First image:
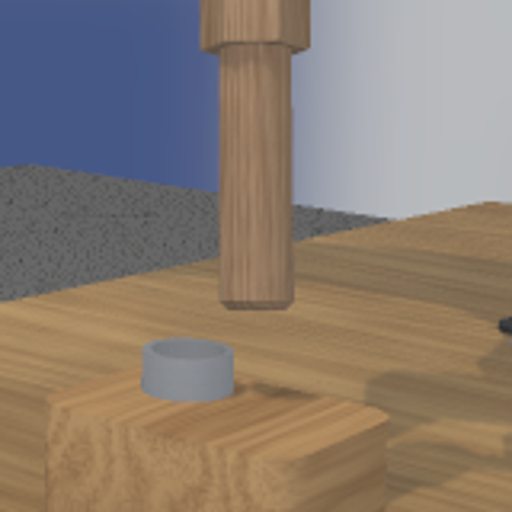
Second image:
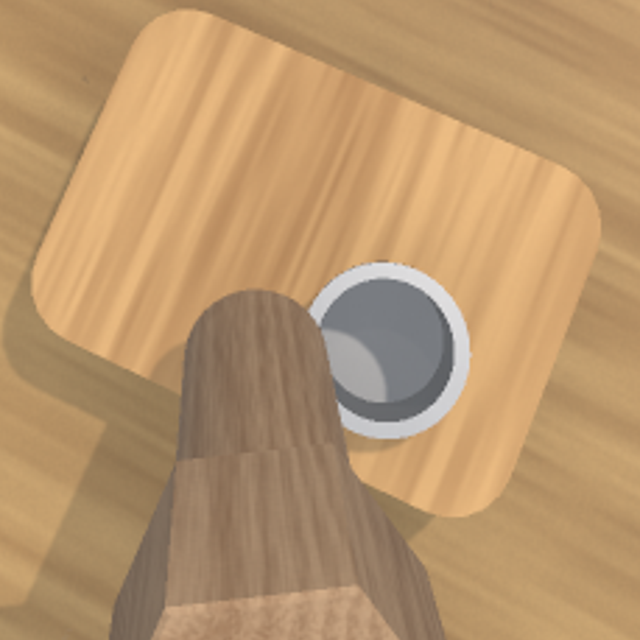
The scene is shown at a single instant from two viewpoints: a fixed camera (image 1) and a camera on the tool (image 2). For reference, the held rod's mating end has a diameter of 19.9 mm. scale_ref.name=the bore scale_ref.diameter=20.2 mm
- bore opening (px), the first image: [188, 349]
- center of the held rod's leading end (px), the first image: [256, 309]
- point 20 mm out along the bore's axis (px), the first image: [190, 275]
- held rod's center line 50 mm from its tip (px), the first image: [255, 123]
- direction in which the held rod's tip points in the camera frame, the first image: [-0.01, 0.98, -0.18]
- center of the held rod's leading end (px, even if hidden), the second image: [255, 356]
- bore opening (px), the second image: [385, 349]
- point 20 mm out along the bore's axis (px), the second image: [387, 358]
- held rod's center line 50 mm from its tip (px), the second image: [264, 501]
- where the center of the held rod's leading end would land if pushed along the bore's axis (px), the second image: [260, 351]
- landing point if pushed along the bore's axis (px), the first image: [255, 354]

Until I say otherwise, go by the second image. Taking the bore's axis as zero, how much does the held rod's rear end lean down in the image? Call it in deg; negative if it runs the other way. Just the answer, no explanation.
+14.0

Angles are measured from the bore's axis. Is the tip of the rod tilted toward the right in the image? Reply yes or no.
no

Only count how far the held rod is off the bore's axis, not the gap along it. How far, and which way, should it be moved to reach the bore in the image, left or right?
18.2 mm right

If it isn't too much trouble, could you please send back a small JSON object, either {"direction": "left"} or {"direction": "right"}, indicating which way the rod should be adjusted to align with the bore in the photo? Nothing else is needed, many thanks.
{"direction": "right"}
